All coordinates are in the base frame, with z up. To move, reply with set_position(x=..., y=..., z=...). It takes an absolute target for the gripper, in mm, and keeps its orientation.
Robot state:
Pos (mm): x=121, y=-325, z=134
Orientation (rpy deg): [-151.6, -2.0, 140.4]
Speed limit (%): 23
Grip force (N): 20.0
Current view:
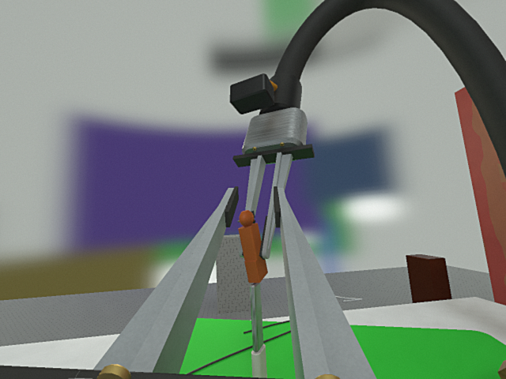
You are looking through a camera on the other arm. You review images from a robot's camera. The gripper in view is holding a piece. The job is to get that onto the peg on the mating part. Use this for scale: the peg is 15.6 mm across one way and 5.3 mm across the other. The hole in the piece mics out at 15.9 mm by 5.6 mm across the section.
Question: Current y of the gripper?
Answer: -325
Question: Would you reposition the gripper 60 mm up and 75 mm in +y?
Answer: set_position(x=121, y=-250, z=194)
